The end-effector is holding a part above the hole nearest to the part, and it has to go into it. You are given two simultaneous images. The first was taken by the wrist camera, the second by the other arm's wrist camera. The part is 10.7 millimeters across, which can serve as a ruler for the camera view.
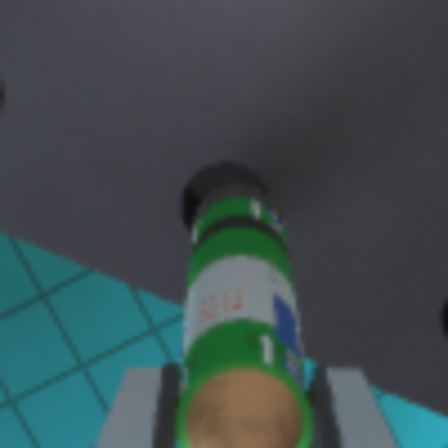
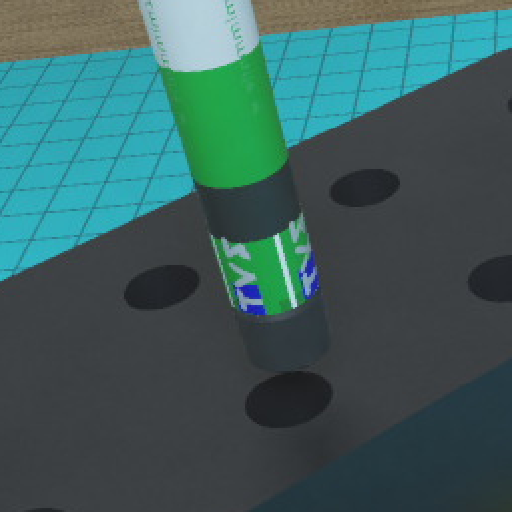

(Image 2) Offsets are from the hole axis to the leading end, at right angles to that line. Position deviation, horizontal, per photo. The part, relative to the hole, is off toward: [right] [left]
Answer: Right
